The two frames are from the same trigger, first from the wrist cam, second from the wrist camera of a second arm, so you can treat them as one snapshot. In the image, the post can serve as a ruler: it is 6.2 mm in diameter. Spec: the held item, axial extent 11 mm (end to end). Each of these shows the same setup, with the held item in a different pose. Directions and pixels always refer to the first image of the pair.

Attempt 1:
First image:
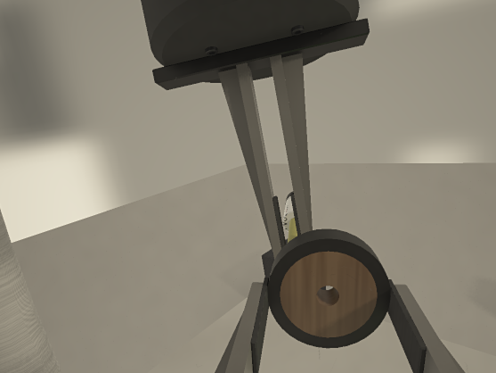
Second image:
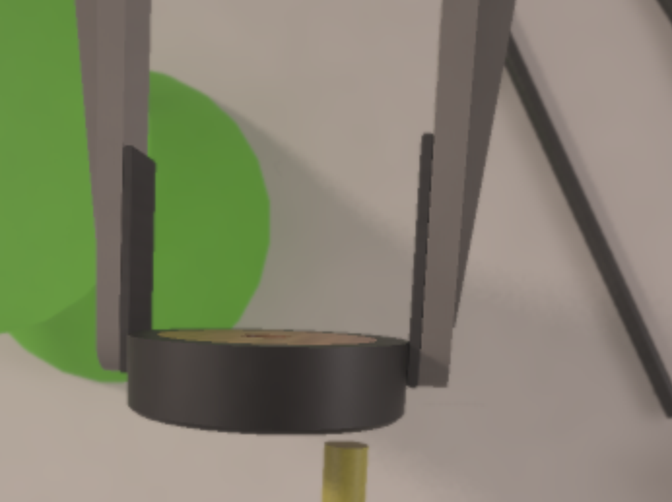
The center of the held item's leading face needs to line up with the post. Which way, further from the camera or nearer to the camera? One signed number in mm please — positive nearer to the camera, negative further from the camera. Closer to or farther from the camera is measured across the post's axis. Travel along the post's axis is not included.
-0.3
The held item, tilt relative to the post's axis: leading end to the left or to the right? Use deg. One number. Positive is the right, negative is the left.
0

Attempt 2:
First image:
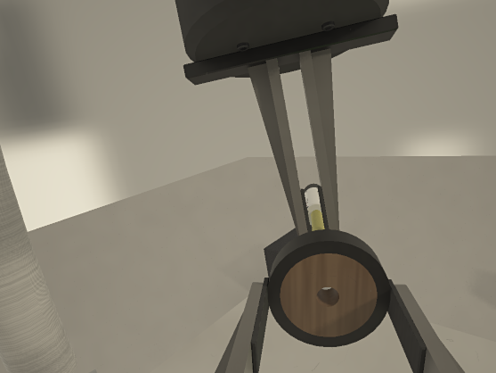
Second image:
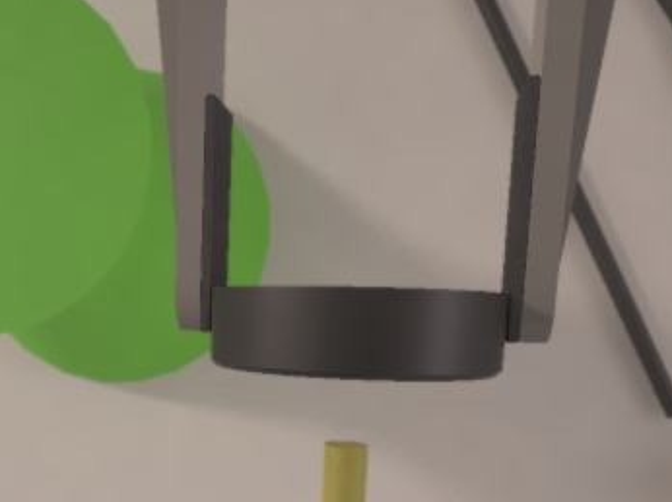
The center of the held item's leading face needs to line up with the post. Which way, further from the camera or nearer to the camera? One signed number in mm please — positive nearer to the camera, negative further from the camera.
0.0
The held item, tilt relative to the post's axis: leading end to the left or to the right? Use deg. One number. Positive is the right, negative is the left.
0
